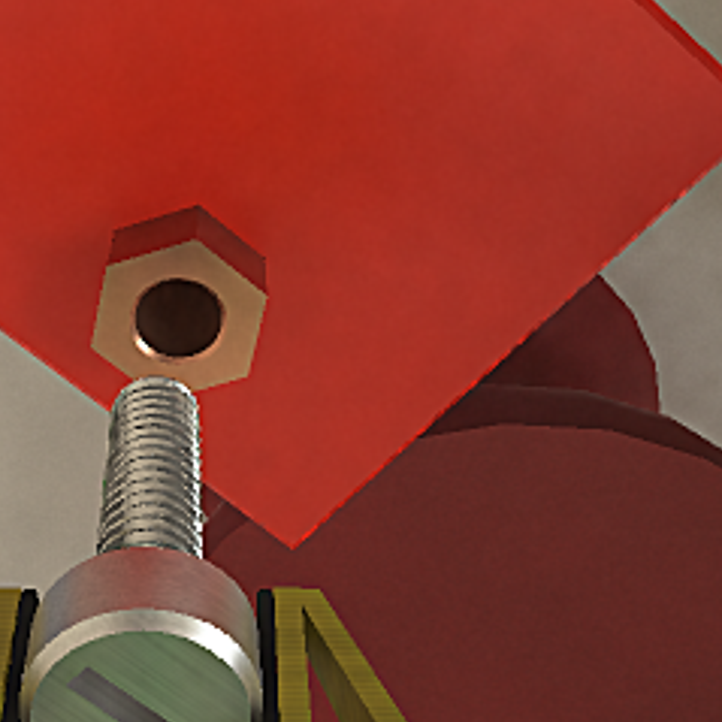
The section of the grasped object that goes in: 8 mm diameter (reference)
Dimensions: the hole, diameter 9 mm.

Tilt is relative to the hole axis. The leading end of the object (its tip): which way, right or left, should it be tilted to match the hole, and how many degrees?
Right, 2°
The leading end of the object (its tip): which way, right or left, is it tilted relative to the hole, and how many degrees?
Left, 2°
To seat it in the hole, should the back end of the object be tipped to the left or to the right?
left
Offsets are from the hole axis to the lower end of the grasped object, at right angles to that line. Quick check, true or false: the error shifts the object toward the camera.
False
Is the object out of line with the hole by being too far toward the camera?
No
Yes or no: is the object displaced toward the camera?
No
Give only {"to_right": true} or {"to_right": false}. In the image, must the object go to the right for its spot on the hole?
{"to_right": true}
